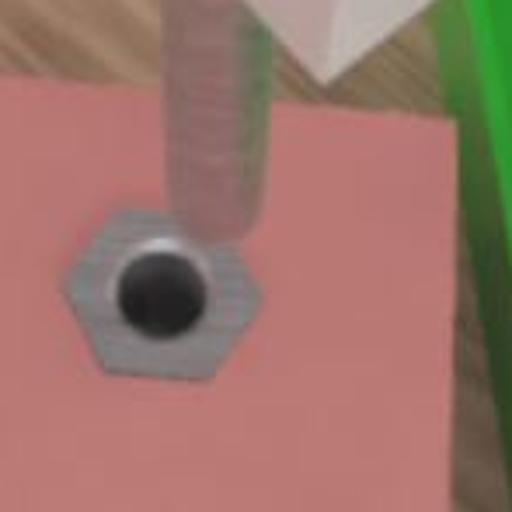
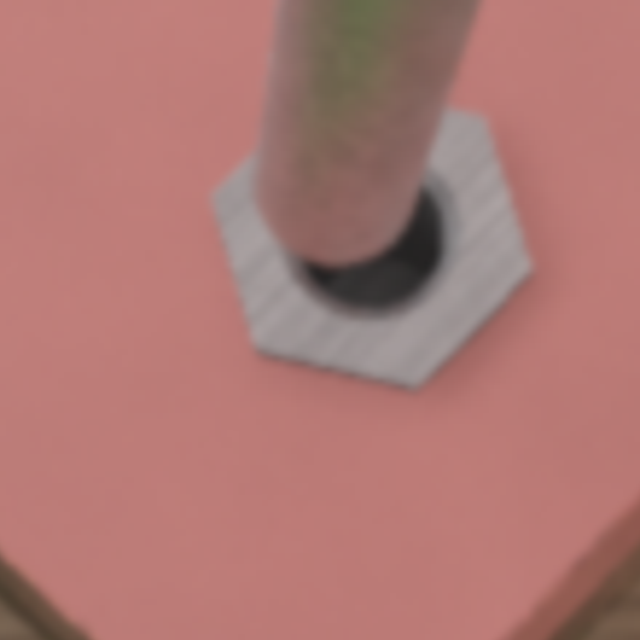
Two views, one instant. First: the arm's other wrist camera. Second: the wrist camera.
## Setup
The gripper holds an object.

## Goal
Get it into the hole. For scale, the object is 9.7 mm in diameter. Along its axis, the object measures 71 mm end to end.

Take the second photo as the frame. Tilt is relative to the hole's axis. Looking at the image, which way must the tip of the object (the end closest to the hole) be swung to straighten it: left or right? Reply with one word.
right
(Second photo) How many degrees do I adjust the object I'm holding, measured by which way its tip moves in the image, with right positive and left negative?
6°
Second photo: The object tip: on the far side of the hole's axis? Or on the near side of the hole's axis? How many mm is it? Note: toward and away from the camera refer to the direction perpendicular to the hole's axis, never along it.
3.4 mm to the near side
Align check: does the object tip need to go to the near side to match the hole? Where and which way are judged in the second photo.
no
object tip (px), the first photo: (214, 201)
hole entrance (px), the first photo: (162, 290)
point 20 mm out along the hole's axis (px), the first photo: (174, 220)
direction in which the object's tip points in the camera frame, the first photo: [-0.01, 0.41, 0.91]
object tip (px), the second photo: (334, 185)
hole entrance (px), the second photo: (370, 232)
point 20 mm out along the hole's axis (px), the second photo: (361, 140)
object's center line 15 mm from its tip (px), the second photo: (353, 102)
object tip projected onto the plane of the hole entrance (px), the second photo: (348, 283)
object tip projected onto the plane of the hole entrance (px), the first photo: (196, 282)
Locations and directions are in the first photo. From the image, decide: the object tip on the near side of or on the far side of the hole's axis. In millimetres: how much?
1.8 mm to the far side
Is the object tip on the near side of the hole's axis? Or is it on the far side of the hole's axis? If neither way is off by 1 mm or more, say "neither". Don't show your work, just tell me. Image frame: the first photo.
far side
